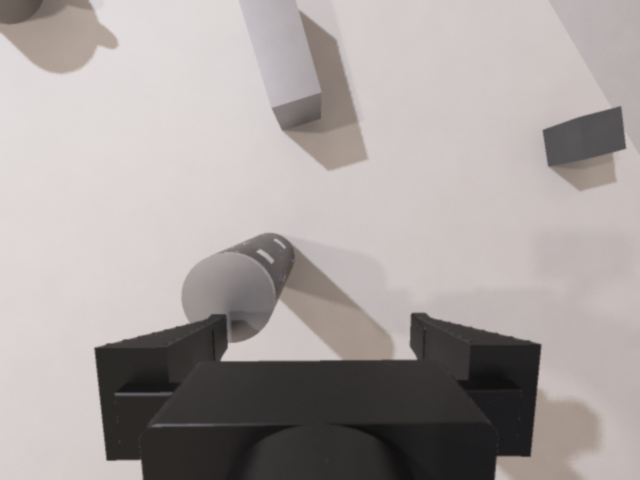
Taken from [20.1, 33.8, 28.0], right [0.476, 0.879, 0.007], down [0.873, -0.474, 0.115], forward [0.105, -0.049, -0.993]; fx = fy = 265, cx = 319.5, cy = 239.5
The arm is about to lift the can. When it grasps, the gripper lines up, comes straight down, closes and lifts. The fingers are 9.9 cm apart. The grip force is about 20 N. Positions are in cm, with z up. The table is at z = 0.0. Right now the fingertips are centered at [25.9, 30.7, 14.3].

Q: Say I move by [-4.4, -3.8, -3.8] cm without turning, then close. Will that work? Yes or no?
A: Yes

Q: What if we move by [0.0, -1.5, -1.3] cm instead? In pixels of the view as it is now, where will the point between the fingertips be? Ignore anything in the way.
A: [296, 332]

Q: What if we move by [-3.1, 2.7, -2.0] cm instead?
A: [333, 252]

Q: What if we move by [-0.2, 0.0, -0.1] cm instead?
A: [317, 326]

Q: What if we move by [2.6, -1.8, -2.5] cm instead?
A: [313, 359]

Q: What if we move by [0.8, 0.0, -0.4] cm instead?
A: [325, 339]

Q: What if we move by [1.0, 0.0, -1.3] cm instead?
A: [326, 335]

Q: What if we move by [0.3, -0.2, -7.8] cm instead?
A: [318, 291]

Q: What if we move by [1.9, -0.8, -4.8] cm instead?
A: [321, 327]
